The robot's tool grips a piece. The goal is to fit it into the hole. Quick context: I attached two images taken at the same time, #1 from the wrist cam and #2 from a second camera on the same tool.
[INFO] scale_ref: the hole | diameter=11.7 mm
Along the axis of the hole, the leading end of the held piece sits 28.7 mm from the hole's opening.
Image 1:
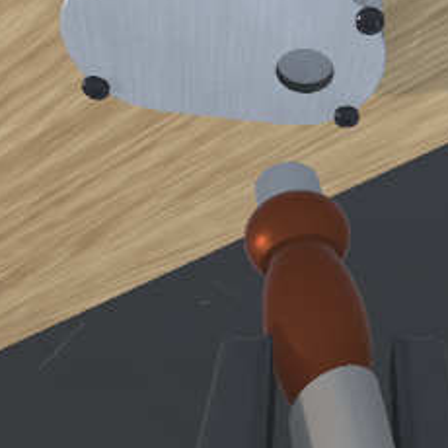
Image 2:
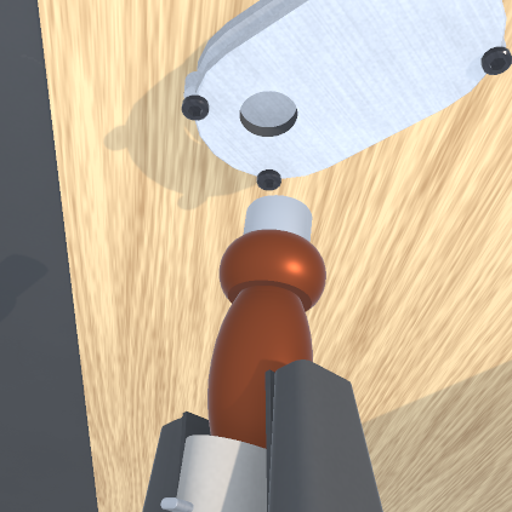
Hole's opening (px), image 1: [304, 71]
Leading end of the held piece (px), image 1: [286, 183]
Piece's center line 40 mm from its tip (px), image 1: [329, 390]
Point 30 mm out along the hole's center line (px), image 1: [300, 187]
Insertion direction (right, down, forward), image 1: [0.00, -0.80, 0.60]
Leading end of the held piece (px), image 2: [279, 213]
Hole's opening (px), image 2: [268, 114]
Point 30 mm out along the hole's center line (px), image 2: [271, 227]
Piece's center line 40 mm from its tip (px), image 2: [253, 439]
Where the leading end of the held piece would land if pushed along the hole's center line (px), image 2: [276, 106]
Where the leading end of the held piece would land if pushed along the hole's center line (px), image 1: [292, 73]
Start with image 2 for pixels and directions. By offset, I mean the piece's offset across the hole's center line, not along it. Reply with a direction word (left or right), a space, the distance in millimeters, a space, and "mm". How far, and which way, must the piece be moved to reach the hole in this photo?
left 1.5 mm
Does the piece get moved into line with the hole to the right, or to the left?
left
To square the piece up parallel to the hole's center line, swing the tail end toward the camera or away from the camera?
Toward
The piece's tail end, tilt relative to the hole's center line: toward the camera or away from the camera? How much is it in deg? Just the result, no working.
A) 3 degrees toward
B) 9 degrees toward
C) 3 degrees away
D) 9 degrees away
D
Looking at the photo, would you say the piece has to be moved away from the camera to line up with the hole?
Yes
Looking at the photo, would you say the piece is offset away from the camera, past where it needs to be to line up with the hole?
No
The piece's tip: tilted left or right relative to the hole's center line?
Right
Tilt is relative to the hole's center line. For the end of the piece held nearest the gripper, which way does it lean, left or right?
left
